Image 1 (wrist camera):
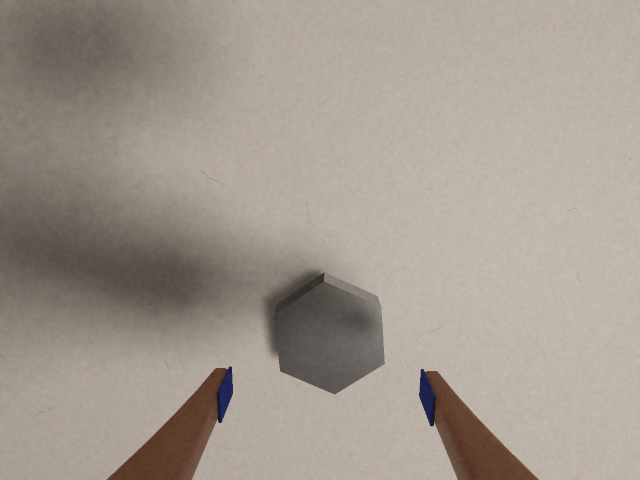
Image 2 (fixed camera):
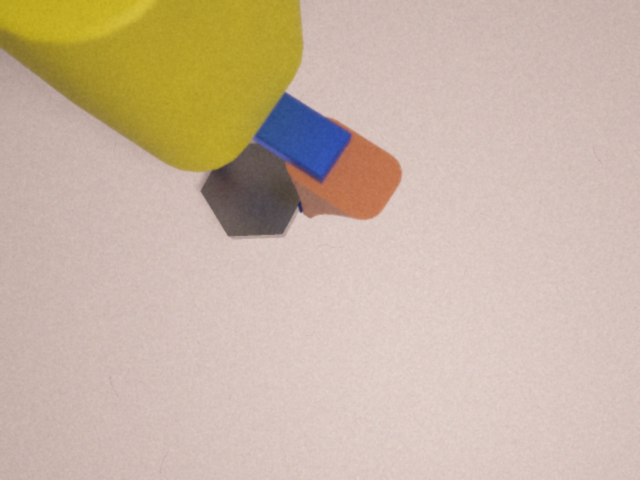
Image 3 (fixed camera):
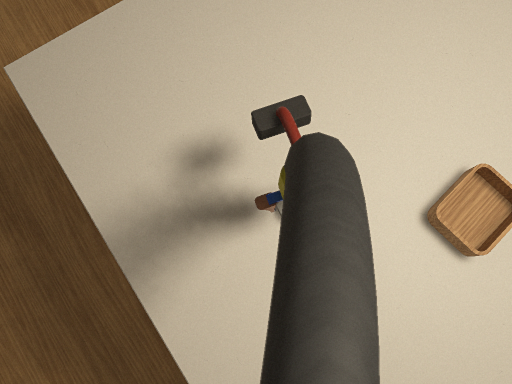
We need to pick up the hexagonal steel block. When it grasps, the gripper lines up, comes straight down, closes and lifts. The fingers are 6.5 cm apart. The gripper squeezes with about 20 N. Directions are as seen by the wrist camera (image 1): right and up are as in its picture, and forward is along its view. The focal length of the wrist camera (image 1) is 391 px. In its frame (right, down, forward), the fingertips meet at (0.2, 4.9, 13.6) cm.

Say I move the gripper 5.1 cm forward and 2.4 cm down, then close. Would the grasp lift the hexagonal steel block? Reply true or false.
false

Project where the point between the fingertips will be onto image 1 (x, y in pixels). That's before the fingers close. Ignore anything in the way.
(325, 393)

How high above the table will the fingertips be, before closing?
0.7 cm

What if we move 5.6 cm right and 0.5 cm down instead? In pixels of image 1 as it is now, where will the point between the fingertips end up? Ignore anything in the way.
(487, 396)

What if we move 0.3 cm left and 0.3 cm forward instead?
(317, 377)

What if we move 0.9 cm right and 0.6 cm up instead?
(351, 363)

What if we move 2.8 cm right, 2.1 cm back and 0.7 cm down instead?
(422, 430)

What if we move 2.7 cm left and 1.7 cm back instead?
(236, 400)
